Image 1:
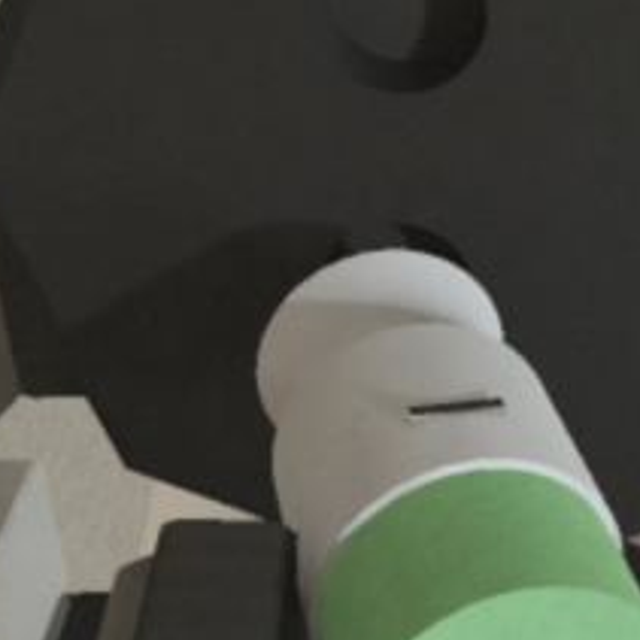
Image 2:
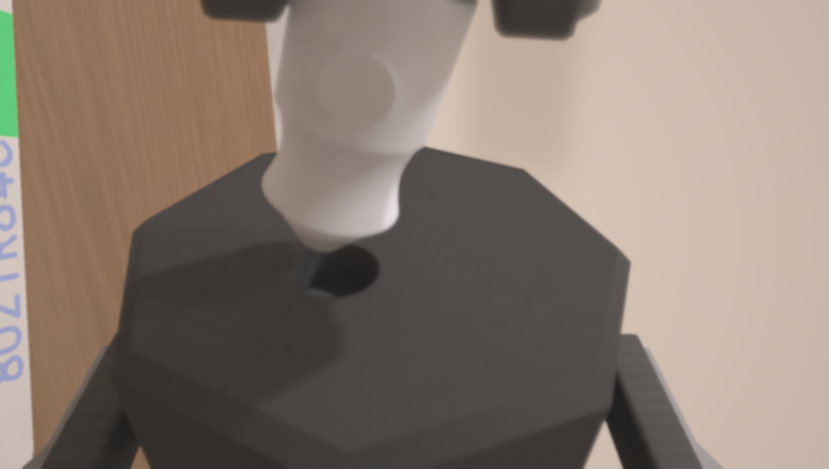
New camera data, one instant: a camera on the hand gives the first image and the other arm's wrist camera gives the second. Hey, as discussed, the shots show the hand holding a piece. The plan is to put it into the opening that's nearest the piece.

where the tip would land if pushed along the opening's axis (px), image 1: (369, 286)
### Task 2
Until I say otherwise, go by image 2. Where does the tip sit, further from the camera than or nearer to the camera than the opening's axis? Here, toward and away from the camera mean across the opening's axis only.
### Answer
further
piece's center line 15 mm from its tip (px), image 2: (349, 131)
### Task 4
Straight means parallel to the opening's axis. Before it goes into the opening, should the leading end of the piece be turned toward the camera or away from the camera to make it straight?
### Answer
toward
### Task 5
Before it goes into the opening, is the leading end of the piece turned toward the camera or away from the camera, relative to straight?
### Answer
away
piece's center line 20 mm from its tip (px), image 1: (424, 473)
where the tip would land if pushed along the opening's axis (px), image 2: (322, 264)
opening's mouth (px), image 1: (394, 295)
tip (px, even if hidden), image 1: (364, 313)
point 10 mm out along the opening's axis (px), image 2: (332, 201)
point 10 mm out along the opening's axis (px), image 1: (383, 365)
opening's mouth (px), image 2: (335, 268)
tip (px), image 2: (320, 238)
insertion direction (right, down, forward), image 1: [-0.06, -0.42, 0.90]
